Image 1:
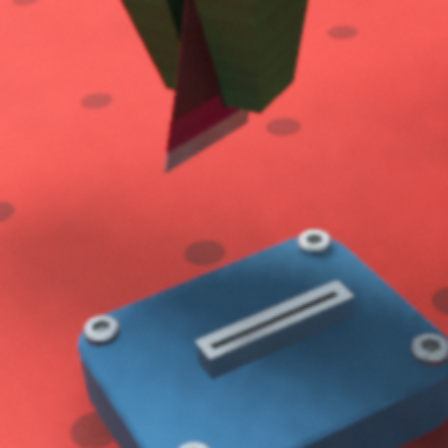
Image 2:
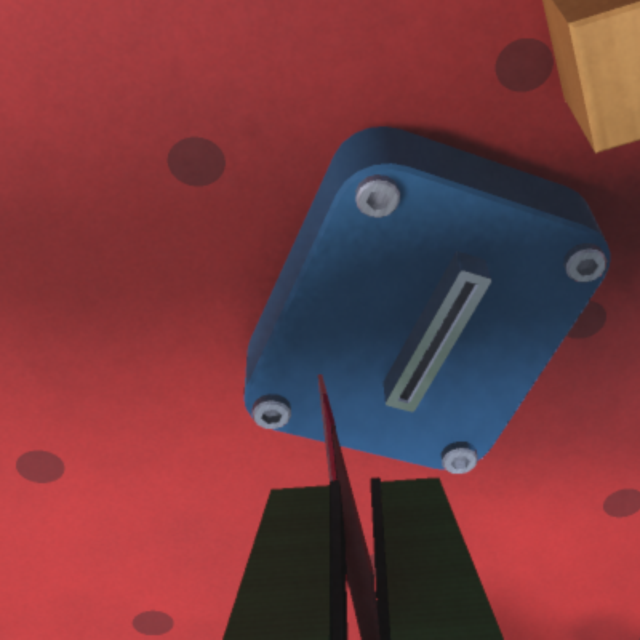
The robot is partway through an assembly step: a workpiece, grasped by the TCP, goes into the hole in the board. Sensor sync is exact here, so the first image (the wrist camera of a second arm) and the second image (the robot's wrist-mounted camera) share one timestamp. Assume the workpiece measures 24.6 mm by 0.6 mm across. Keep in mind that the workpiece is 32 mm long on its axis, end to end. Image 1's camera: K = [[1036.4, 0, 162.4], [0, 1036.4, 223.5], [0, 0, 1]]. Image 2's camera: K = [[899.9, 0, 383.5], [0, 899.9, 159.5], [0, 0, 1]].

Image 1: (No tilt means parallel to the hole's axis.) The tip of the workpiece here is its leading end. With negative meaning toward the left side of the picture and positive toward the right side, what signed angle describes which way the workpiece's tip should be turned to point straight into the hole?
+12°
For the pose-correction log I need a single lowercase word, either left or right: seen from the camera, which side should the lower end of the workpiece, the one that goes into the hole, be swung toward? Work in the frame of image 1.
right
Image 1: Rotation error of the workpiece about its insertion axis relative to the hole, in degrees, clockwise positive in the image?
-26
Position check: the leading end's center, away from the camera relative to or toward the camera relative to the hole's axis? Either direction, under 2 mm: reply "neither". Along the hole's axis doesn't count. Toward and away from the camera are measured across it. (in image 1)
Away
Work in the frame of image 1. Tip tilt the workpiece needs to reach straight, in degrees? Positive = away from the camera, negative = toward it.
+2°
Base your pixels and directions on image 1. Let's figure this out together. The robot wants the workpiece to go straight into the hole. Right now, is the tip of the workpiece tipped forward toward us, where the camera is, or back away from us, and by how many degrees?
Forward toward us, 2 degrees.
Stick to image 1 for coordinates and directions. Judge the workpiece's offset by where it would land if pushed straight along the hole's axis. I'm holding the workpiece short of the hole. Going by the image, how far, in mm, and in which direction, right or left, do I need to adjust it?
9.8 mm, right
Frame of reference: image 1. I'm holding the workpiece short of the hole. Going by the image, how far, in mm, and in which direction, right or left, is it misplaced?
9.8 mm, left
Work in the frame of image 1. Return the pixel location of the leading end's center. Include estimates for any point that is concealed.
[207, 146]
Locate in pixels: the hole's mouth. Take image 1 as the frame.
[275, 318]
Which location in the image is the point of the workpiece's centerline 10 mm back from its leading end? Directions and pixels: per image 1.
[215, 95]
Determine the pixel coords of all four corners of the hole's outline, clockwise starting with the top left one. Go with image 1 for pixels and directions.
[209, 343], [334, 289], [339, 294], [214, 348]
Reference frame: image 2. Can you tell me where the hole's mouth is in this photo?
[436, 344]
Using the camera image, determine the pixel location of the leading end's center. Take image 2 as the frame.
[328, 454]
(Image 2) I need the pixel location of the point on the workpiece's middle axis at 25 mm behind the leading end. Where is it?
[367, 611]
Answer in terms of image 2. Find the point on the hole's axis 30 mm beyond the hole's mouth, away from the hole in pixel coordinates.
[466, 501]
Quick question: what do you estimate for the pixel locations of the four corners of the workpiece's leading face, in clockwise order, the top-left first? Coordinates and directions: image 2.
[317, 378], [322, 377], [338, 525], [334, 526]
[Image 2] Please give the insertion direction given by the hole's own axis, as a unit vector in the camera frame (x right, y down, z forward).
[-0.08, -0.50, 0.86]
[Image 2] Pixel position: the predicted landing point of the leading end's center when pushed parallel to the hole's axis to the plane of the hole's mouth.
[324, 320]
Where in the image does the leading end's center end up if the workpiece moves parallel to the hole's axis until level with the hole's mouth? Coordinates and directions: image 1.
[217, 264]
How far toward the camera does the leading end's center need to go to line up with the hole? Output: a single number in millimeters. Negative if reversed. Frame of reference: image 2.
-7.6
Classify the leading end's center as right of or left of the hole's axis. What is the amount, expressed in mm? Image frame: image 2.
Left, 16.9 mm
